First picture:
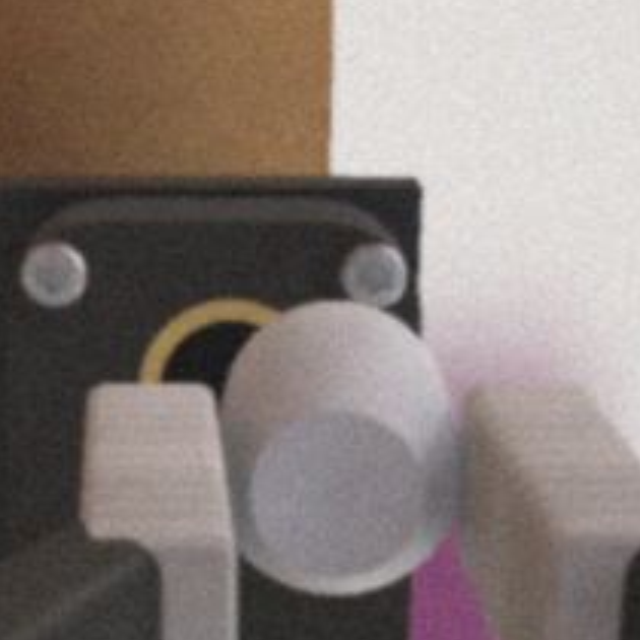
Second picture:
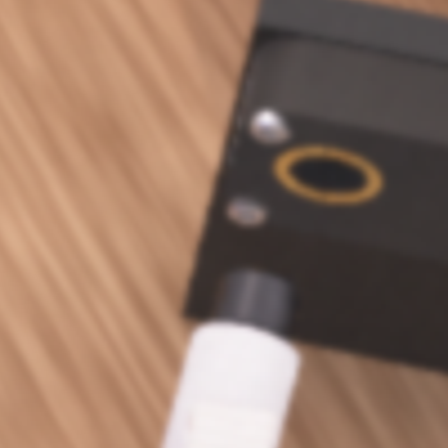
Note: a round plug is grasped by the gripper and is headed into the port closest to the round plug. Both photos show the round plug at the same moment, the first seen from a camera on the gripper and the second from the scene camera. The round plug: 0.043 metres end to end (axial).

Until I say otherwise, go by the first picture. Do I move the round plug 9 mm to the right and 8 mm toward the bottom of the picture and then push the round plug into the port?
Not yet. That move goes the wrong way. Swing the round plug's rear end 3.1 degrees to the right and 2.9 degrees toward the bottom of the picture, pivoting on its tip. Shift the round plug 9 mm to the left and 8 mm toward the bottom of the picture. Then guide it straight in.
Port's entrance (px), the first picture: [230, 389]
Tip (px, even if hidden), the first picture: [332, 380]
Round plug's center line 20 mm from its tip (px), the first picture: [334, 426]
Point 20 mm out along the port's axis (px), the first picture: [232, 439]
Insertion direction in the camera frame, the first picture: [0.04, -0.31, 0.95]
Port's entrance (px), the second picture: [328, 175]
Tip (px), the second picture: [264, 279]
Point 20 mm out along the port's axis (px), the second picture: [309, 269]
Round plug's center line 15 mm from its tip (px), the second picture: [244, 353]
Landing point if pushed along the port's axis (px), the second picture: [292, 143]
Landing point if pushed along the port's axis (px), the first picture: [317, 316]
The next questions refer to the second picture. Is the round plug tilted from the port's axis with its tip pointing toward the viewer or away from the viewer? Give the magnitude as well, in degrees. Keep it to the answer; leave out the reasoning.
2.9 degrees toward
